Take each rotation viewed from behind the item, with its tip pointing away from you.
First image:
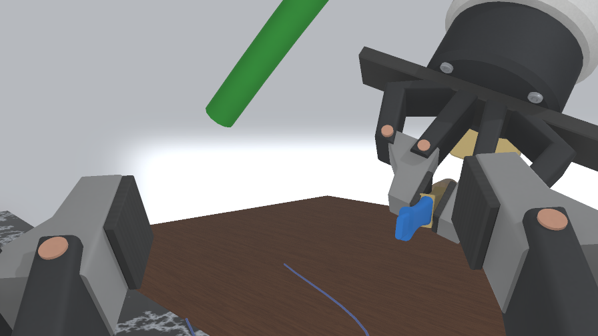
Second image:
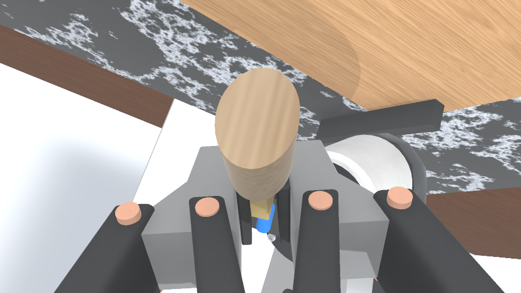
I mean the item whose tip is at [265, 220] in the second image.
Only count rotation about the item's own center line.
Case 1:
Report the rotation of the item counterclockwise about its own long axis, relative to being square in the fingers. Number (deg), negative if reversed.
-16
